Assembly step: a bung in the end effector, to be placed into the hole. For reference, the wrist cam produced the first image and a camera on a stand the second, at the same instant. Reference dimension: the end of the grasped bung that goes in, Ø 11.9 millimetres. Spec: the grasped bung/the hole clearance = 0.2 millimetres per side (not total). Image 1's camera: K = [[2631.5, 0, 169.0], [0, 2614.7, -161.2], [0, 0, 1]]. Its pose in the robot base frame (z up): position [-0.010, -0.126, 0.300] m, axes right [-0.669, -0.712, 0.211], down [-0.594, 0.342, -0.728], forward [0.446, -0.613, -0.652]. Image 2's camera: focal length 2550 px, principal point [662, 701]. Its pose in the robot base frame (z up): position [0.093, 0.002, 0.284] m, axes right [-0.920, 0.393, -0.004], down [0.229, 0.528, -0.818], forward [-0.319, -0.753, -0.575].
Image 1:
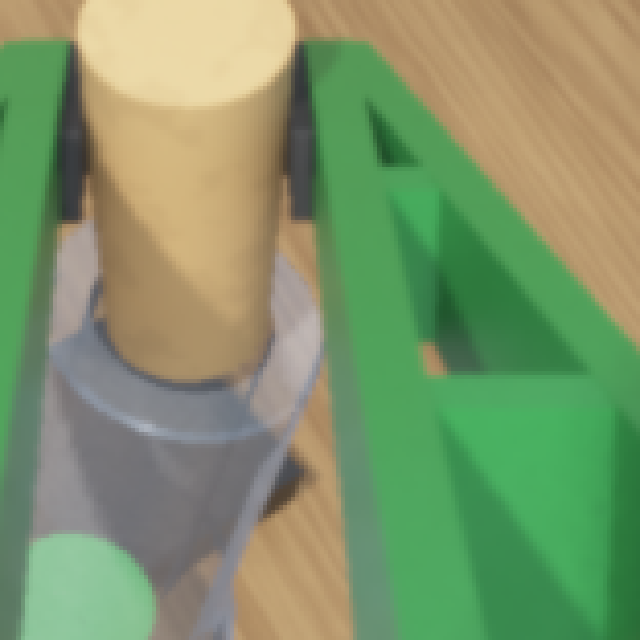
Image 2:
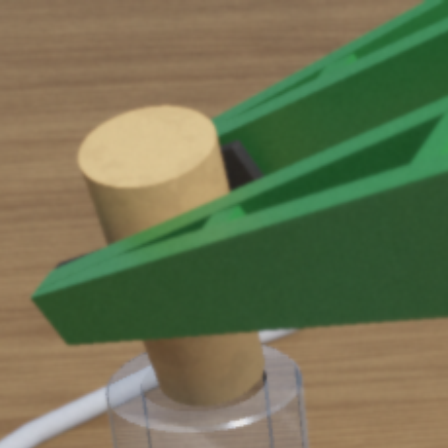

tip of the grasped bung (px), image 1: [186, 315]
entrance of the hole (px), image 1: [182, 314]
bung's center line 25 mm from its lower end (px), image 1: [186, 43]
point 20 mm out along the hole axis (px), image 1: [254, 113]
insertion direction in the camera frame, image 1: [-0.21, 0.73, 0.65]
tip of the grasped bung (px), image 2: [211, 371]
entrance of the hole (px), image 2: [203, 381]
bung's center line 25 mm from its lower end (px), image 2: [150, 157]
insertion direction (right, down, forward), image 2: [0.00, 0.82, 0.58]
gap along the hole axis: 1.3 mm
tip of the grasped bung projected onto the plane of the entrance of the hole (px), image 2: [213, 383]
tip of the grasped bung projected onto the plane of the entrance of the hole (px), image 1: [182, 327]

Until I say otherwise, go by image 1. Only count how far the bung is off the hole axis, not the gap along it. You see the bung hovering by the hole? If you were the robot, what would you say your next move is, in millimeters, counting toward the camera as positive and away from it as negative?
-1.0 mm

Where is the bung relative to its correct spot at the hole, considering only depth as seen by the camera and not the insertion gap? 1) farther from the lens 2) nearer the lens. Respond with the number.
2
